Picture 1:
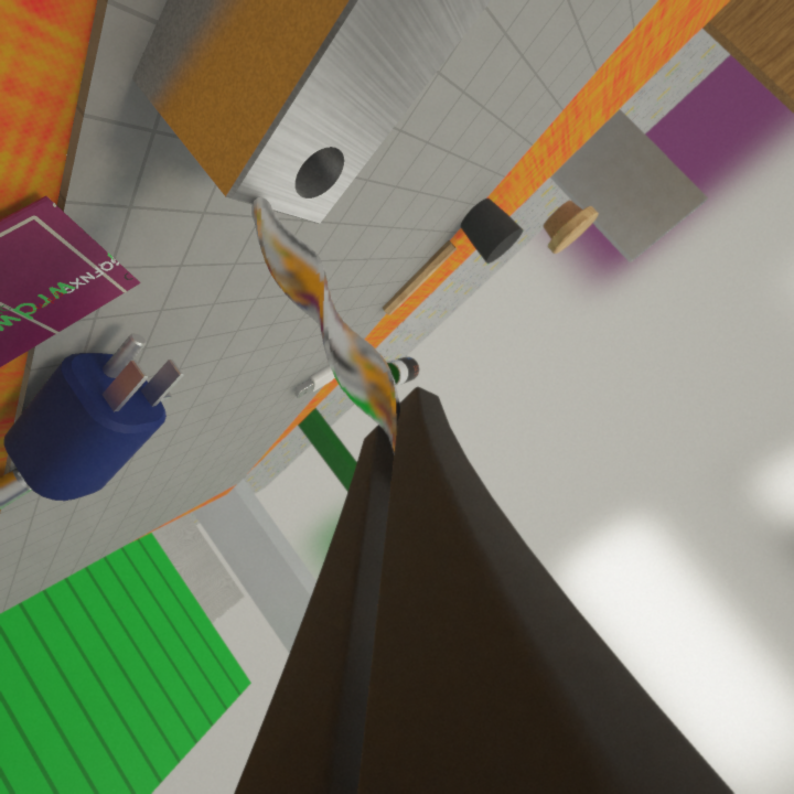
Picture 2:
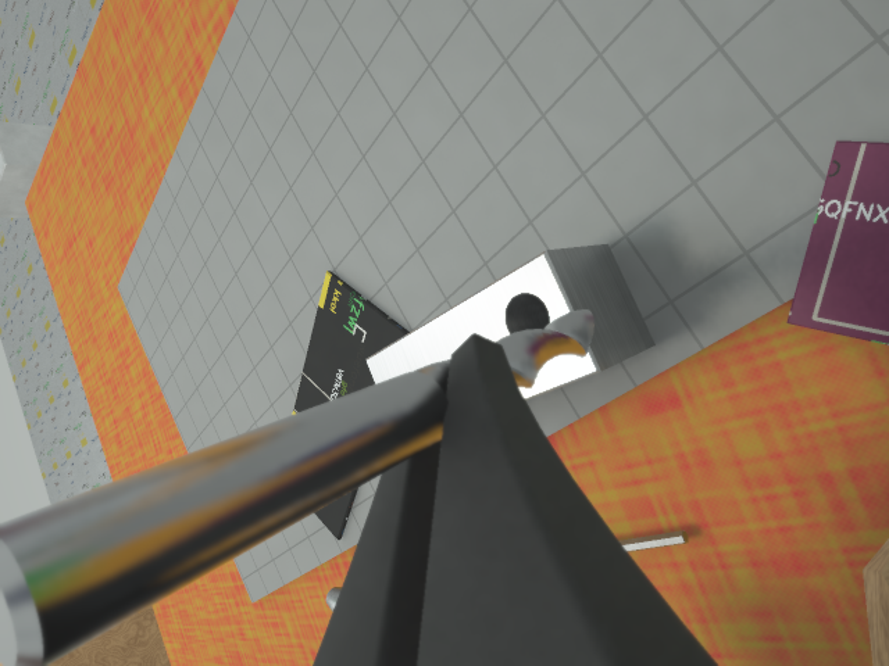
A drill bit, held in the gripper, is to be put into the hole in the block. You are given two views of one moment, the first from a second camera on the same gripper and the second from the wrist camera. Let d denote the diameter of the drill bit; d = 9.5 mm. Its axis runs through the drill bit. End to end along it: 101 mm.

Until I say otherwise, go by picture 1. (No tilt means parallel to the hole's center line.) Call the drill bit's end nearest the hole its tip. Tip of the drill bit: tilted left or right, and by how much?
Right by 6.0°
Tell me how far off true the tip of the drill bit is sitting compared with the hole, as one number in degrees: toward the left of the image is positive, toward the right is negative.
-6.0°
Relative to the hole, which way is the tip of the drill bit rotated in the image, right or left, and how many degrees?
Right, 6.0 degrees
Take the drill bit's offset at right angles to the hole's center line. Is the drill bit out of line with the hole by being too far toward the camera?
Yes
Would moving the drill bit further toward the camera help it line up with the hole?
No
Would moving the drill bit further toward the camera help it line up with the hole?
No
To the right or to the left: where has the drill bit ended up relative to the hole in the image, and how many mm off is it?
To the left, 13.6 mm
